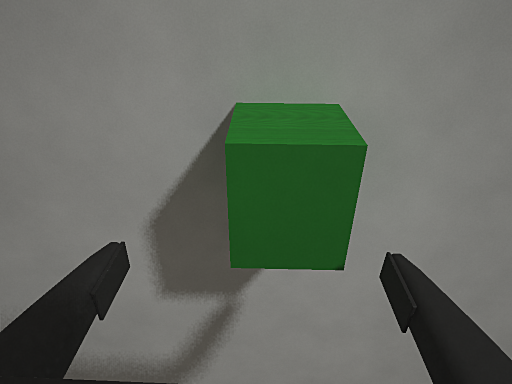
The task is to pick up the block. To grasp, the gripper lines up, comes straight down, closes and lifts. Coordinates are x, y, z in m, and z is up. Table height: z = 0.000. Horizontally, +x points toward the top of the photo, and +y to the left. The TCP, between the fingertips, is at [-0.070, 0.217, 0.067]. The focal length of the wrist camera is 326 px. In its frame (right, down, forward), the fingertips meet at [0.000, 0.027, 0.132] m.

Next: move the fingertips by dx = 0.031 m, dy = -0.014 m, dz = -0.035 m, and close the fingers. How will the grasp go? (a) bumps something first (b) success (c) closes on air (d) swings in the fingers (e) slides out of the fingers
b
